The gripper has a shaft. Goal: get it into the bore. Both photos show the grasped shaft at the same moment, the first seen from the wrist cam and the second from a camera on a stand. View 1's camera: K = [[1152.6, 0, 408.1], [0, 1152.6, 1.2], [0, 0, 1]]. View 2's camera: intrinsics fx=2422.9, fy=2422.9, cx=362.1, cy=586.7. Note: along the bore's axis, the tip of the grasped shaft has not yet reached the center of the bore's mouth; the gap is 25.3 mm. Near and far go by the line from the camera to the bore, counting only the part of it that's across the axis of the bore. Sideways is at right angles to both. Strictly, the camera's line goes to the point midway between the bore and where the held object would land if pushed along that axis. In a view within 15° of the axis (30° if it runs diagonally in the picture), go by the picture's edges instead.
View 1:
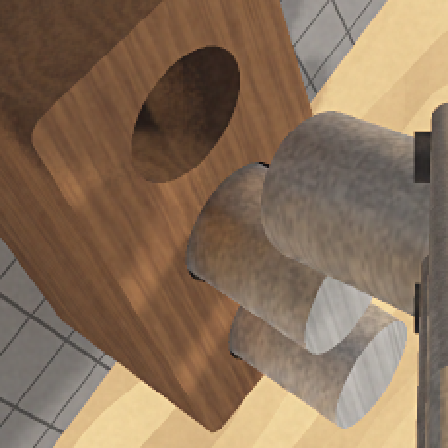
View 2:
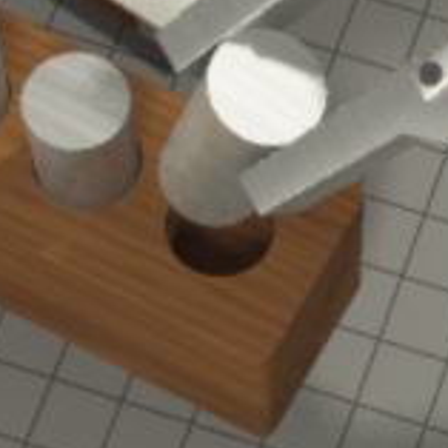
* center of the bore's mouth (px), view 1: [188, 115]
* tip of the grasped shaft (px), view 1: [317, 184]
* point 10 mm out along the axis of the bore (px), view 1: [235, 143]
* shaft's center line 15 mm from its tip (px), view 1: [393, 215]
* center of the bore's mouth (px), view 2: [219, 226]
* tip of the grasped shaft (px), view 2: [212, 173]
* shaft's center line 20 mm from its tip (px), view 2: [233, 140]
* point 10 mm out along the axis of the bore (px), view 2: [218, 205]
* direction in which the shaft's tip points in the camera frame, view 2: [-0.26, 0.16, 0.95]
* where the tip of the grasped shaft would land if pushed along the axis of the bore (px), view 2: [217, 229]
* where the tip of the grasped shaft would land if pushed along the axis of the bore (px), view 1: [192, 111]

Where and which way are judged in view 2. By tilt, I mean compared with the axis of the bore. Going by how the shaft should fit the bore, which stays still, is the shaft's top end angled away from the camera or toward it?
The top end is angled 9.3 degrees toward the camera.

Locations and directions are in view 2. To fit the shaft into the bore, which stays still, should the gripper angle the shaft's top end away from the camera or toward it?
Angle the top end 9.3 degrees away from the camera.

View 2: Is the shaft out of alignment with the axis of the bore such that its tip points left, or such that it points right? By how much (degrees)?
13.4 deg left

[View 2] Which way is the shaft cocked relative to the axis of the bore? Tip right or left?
left

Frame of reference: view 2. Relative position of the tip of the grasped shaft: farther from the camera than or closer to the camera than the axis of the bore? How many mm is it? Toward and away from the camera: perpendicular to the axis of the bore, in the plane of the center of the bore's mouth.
1 mm closer

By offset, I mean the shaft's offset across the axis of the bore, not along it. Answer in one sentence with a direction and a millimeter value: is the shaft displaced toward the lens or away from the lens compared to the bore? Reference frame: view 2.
It is displaced 1 mm toward the lens.

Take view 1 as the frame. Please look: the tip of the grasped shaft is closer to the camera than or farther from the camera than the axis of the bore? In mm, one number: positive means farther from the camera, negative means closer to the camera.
0
